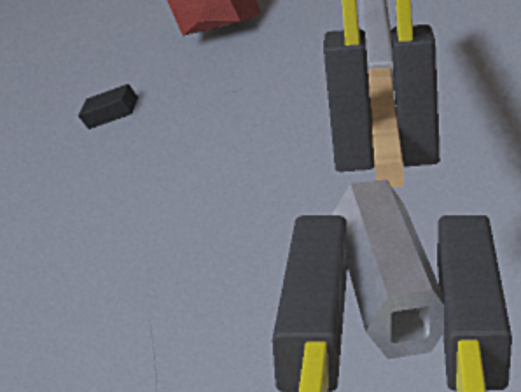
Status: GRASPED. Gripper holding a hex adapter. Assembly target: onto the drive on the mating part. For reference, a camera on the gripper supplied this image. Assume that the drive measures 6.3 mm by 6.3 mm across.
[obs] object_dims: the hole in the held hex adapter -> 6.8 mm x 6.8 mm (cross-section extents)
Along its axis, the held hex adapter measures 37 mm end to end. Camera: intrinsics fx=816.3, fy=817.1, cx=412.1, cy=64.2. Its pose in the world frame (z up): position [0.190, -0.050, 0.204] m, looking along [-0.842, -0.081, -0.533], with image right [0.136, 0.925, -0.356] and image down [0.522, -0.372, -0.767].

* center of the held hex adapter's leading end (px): (368, 208)
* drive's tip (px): (389, 175)
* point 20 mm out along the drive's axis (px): (394, 226)
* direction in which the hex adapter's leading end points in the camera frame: [-0.24, -0.37, 0.90]
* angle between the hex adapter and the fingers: 12°
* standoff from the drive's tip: 12.9 mm
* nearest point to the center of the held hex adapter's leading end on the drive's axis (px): (392, 207)
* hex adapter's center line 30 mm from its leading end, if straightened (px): (373, 301)
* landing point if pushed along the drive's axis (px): (367, 176)
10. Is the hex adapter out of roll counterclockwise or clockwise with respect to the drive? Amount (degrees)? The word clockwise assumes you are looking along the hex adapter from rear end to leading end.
clockwise, 3°
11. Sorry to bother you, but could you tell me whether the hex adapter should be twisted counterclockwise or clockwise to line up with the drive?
Counterclockwise
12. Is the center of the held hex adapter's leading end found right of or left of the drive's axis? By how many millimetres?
left, 5.1 mm
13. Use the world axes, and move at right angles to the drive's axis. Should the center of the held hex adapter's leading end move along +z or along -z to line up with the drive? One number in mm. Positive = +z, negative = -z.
-1.9
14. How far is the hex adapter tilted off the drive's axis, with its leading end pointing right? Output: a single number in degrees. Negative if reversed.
-9
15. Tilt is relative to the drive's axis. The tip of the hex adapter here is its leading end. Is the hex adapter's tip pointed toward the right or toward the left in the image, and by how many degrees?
Toward the left, 9°
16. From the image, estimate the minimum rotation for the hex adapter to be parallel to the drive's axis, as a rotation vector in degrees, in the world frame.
[1, -3, -9]
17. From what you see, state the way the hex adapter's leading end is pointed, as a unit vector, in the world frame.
[-0.98, -0.15, -0.11]
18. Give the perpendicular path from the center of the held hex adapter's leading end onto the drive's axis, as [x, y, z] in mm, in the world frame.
[0.3, 4.8, -1.9]
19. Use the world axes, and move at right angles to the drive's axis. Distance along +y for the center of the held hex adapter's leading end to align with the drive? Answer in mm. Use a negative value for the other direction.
+4.8
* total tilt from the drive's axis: 9°
